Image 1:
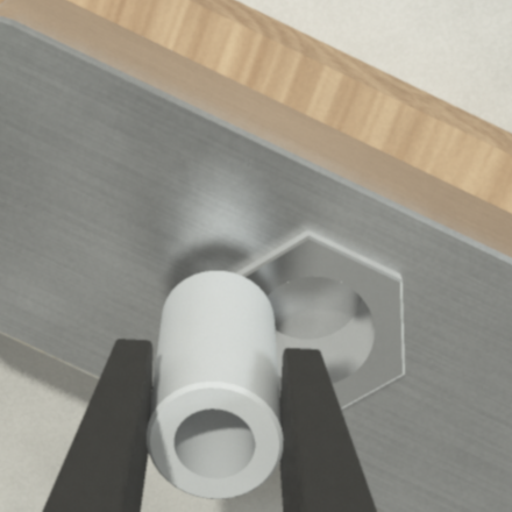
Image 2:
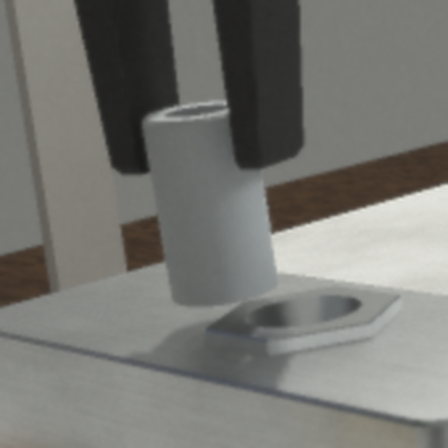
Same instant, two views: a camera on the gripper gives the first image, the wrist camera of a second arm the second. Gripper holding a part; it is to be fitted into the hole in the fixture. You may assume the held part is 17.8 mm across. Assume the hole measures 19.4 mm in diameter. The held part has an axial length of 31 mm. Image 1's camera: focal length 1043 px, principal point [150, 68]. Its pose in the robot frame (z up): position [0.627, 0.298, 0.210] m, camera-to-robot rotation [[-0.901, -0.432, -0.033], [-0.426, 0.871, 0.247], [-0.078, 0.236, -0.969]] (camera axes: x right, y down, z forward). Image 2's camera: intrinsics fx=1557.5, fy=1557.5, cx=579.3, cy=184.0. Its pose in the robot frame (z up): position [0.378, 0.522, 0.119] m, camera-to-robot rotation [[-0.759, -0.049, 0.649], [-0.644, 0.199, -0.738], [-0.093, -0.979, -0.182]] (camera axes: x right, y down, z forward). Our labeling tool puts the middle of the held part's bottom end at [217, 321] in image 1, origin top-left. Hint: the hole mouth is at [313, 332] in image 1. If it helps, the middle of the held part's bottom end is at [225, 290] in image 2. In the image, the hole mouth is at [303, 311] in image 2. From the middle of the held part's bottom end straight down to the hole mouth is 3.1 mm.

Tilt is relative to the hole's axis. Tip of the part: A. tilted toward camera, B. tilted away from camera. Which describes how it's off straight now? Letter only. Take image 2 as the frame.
B
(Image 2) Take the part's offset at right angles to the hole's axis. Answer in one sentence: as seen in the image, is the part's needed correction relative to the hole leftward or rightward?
Its needed correction is rightward.
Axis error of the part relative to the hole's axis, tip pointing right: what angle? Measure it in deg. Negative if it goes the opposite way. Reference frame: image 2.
1
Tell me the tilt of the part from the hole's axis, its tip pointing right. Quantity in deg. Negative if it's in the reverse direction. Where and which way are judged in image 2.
1
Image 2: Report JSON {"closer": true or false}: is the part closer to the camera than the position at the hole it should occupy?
{"closer": false}
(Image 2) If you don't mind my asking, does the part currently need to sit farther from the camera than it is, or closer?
closer
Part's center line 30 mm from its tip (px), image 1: [214, 438]
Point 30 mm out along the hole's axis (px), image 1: [330, 440]
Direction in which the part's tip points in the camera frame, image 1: [0.08, -0.28, 0.96]
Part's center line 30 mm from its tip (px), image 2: [197, 117]
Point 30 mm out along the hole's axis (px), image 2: [280, 132]
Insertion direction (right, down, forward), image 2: [0.09, 0.98, 0.18]
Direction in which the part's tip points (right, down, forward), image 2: [0.10, 0.97, 0.22]
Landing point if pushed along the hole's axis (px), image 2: [228, 308]
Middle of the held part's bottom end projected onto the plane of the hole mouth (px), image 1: [218, 312]
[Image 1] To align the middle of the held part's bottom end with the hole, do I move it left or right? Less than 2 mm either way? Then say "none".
Right
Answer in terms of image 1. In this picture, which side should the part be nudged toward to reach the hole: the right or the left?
It should be nudged toward the right.
